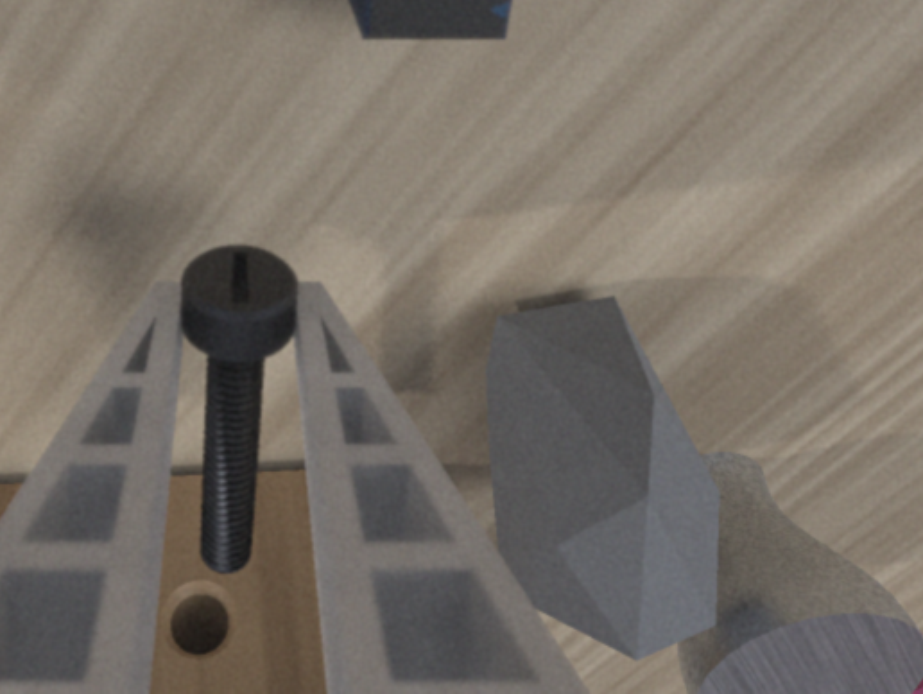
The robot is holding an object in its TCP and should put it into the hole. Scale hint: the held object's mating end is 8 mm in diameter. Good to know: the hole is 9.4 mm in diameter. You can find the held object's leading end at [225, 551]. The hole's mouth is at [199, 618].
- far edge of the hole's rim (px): [199, 588]
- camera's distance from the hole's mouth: 17.8 cm

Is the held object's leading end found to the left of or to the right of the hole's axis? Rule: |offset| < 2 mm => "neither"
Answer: right

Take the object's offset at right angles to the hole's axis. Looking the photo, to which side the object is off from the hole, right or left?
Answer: Right

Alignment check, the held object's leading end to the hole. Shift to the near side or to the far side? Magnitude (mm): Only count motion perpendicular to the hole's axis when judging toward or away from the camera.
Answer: far side, 2.1 mm

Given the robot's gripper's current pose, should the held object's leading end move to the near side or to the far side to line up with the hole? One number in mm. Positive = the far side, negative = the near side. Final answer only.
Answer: 2.1
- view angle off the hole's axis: 30 degrees
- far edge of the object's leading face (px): [224, 528]
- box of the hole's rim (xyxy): [170, 588, 228, 649]
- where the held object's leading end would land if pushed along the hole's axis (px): [226, 630]
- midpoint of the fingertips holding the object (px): [238, 305]

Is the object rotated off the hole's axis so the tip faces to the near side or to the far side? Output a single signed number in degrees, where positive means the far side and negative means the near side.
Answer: -4

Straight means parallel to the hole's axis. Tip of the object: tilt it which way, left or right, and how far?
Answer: 3° to the right

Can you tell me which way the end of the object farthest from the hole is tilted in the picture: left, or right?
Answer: Right
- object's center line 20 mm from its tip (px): [231, 450]
